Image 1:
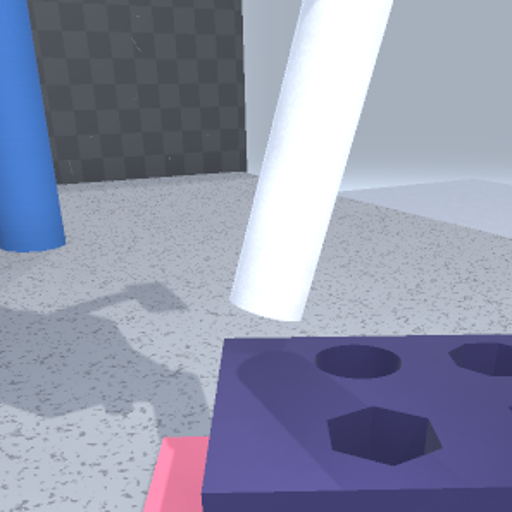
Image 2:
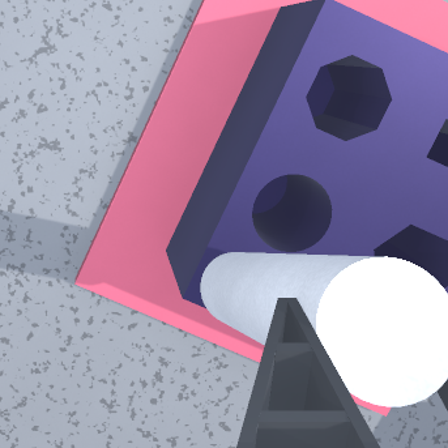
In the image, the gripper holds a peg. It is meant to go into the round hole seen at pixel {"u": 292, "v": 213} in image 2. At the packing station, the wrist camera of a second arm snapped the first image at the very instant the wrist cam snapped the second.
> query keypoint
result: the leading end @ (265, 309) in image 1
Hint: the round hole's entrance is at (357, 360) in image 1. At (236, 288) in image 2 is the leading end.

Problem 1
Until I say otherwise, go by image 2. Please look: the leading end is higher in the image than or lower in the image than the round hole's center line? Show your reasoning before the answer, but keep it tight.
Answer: Leading end at (236, 288), round hole at (292, 213)
Gap along the axis ≈ 12.9 mm
Pushed straight in, it lands at (227, 274)
Its miss has a component of 60.7 px down in the image
Scale that way ≈ 2.94 px/mm
Offset = 60.7 / 2.94 = 20.6 mm
=> Lower
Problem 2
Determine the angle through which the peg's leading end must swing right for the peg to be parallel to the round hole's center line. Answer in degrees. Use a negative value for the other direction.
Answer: 1
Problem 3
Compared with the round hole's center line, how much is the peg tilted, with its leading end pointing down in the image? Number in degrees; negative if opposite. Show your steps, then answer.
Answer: Leading end at (236, 288)
50 mm back along its center line: (282, 301)
If it were straight, that would be at (280, 364)
The difference has a component of 59.4 px up in the image
At about 4.01 px/mm, that's 59.4 / 4.01 = 14.8 mm
Its back end leans asin(14.8 / 50) = 17° that way, so its leading end points down in the image
=> 17
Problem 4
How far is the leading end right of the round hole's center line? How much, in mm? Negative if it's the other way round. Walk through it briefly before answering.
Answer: Leading end at (236, 288), round hole at (292, 213)
Gap along the axis ≈ 12.9 mm
Pushed straight in, it lands at (227, 274)
Its miss has a component of 62.4 px left
Scale that way ≈ 3.03 px/mm
Offset = 62.4 / 3.03 = 20.6 mm
=> -20.6
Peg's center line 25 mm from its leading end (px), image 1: (287, 226)
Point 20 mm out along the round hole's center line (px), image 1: (361, 295)
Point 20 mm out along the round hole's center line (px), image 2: (312, 230)
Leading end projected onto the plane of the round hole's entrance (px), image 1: (266, 349)
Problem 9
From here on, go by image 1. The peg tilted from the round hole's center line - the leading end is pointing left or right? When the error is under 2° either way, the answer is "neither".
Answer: Left
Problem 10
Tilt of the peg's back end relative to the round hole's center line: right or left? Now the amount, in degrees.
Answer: 15° right
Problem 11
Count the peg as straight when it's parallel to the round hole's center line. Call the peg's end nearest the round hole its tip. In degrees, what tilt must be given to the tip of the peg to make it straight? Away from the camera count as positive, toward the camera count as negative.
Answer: +8°
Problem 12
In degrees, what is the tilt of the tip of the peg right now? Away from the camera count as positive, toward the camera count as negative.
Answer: -8°
